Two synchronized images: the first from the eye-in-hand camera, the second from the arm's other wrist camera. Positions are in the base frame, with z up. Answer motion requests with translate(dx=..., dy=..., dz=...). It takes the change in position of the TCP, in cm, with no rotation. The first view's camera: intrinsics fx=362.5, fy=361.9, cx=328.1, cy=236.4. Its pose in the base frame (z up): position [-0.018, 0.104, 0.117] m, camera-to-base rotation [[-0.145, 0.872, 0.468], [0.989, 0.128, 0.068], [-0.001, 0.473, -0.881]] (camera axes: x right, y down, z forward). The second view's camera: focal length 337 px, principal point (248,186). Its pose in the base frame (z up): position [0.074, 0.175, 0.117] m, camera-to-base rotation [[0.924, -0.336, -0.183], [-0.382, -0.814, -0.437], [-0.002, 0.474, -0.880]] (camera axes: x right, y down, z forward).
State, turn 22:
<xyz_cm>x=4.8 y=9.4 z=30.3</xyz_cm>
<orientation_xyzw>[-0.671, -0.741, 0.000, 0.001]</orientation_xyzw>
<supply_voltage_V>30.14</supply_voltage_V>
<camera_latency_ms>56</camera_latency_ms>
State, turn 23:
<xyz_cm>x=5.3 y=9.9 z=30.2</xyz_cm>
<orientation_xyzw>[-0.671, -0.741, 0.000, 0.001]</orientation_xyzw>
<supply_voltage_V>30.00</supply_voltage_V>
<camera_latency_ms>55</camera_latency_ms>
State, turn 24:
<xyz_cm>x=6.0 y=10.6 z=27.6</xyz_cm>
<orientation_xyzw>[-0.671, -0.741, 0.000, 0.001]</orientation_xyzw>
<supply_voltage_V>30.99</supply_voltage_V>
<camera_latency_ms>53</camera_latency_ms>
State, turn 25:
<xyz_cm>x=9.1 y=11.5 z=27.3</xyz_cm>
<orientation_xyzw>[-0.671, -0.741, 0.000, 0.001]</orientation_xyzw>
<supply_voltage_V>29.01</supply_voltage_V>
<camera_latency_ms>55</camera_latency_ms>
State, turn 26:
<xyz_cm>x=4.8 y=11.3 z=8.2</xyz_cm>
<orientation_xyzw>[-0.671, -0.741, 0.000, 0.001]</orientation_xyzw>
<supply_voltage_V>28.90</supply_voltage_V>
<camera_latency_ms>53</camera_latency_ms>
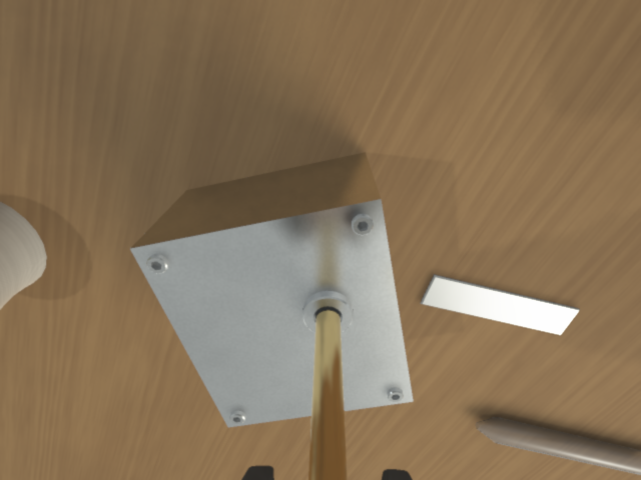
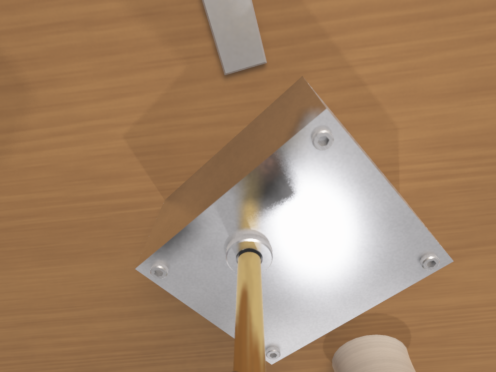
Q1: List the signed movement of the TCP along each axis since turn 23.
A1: x=-0.5 y=1.4 z=-22.0
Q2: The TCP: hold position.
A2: translate(dx=0.0, dy=0.0, dz=0.0)
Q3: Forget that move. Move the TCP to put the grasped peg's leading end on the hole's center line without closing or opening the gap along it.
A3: translate(dx=0.0, dy=0.0, dz=0.0)
